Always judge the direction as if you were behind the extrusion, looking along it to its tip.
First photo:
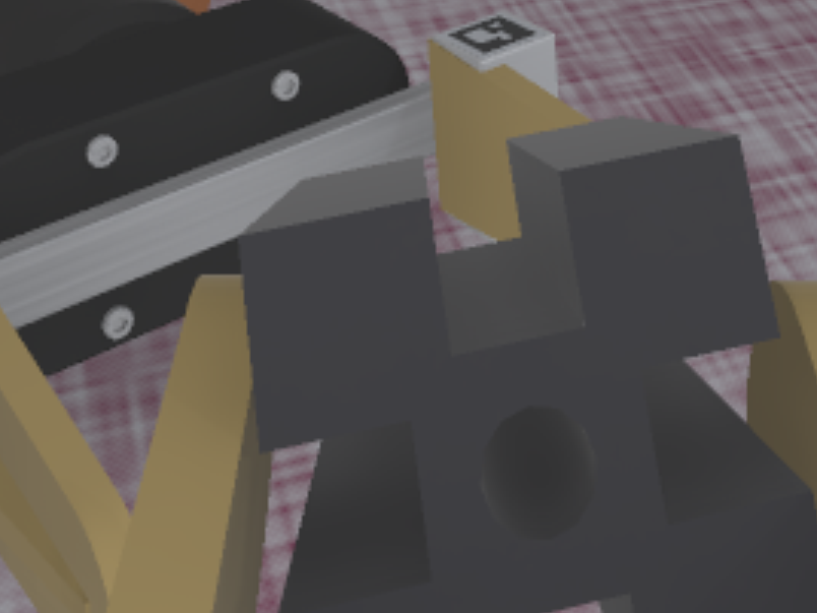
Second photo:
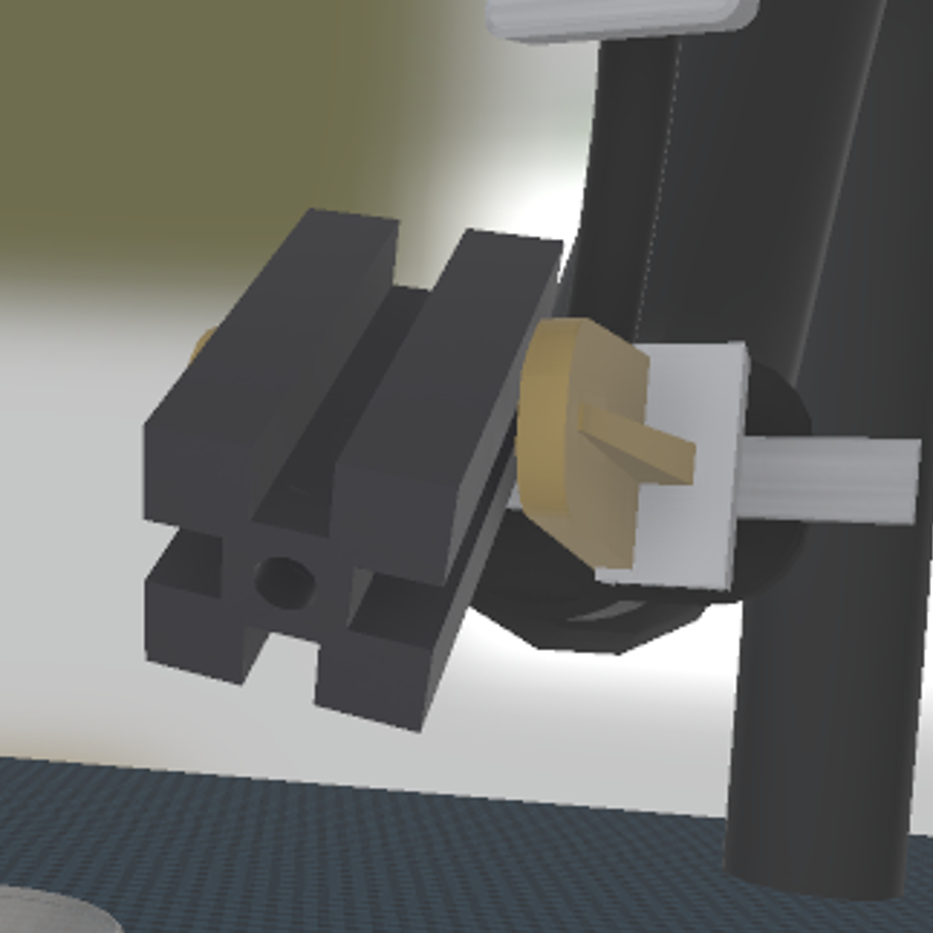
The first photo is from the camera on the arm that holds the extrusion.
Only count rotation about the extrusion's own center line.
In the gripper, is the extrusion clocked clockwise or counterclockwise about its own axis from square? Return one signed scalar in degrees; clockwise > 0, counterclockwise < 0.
-11
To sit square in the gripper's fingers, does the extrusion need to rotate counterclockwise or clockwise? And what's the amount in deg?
clockwise, 11 degrees
